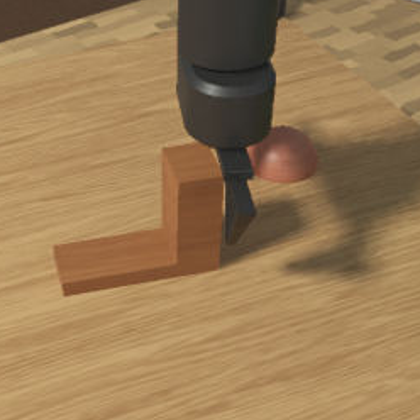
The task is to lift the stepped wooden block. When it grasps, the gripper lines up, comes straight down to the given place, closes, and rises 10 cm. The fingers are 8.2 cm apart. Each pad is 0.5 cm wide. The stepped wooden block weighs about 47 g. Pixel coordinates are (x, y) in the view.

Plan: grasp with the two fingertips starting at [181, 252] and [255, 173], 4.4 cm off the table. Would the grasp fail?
Yes.
